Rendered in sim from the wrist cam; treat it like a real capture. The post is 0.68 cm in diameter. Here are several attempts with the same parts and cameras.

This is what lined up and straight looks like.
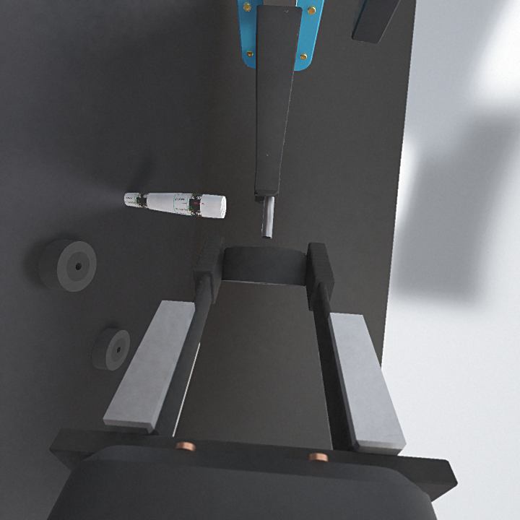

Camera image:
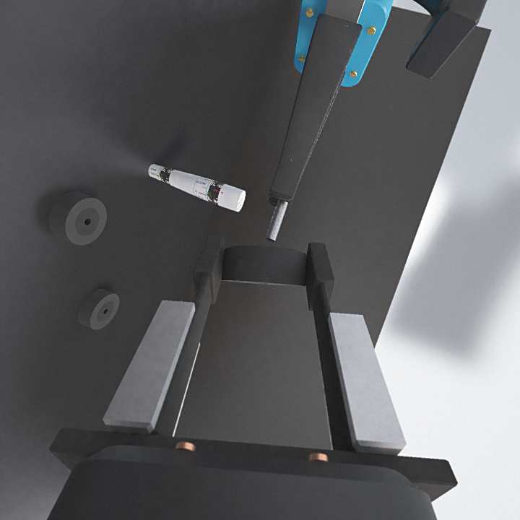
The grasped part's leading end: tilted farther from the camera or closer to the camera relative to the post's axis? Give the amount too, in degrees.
0.0 degrees
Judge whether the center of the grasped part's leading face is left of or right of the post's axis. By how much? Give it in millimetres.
0.1 mm left
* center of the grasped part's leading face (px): (265, 252)
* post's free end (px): (269, 240)
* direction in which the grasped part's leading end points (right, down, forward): [0.07, -0.99, 0.11]

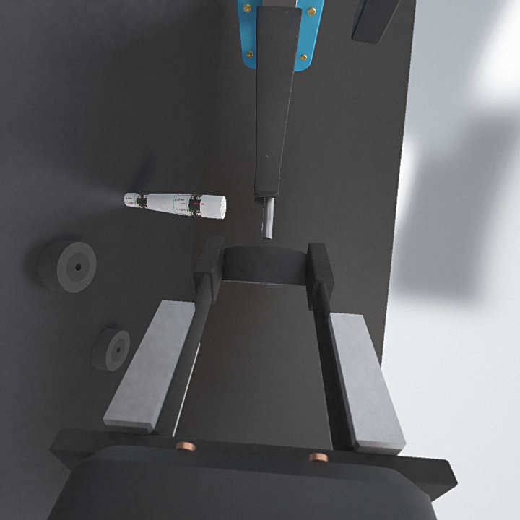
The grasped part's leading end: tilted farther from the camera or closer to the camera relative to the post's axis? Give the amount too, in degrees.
0.0 degrees
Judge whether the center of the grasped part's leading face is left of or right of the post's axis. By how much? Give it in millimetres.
0.0 mm
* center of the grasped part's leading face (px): (265, 252)
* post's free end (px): (266, 239)
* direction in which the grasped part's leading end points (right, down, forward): [0.07, -0.99, 0.11]

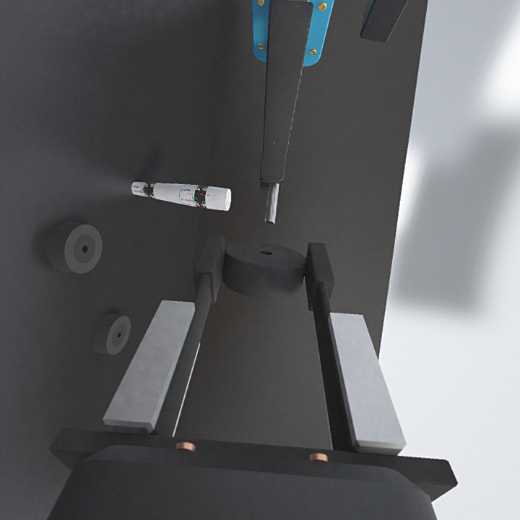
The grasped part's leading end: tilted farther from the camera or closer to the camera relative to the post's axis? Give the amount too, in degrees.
24.5 degrees closer
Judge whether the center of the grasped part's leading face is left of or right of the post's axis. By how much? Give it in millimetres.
0.0 mm
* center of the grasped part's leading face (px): (266, 253)
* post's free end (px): (269, 223)
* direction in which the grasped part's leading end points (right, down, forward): [0.13, -0.94, -0.31]

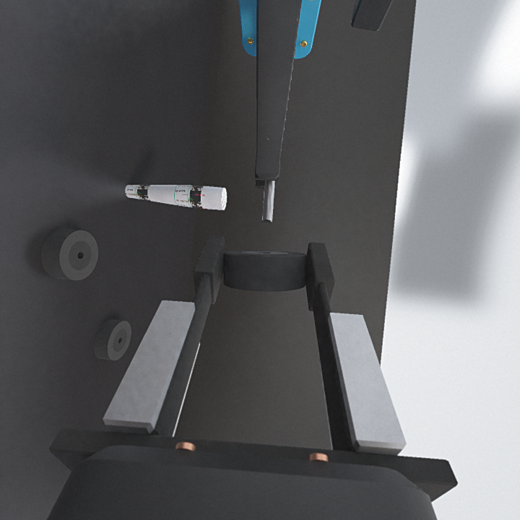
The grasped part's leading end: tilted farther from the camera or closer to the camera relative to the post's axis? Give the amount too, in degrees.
11.2 degrees closer
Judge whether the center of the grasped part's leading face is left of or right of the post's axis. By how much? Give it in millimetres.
0.0 mm
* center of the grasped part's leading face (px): (264, 252)
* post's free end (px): (267, 221)
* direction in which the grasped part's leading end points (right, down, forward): [0.02, -1.00, -0.09]
